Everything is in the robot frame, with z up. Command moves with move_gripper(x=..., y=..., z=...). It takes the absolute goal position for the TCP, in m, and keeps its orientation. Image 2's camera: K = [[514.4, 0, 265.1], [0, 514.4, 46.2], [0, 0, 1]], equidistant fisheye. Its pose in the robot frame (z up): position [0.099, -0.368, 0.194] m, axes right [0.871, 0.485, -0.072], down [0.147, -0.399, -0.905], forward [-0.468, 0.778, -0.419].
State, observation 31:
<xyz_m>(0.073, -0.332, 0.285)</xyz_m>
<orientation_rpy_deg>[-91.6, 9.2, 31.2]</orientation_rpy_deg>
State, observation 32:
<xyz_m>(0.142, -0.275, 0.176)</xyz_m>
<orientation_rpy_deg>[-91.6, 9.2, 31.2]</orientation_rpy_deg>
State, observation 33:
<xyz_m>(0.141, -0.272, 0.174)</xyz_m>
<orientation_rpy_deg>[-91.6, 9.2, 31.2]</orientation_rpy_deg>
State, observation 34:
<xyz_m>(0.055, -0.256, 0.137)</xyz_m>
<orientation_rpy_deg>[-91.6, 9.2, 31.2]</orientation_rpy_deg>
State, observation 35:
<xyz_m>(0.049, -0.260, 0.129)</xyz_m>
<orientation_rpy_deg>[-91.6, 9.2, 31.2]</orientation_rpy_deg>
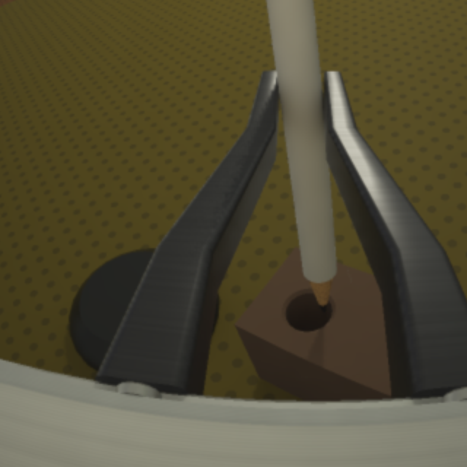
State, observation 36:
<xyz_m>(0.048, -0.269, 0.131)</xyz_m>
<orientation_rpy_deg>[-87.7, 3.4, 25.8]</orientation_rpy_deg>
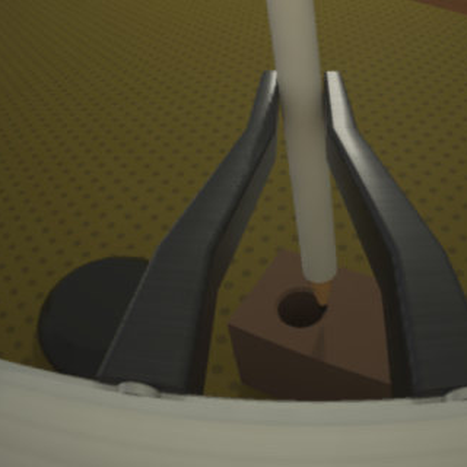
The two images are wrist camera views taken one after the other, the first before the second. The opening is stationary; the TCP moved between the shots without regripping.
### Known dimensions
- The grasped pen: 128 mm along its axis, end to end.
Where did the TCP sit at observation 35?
(0.049, -0.260, 0.129)

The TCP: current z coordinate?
0.131 m

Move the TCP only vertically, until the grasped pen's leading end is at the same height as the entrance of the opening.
move_gripper(x=0.048, y=-0.269, z=0.128)
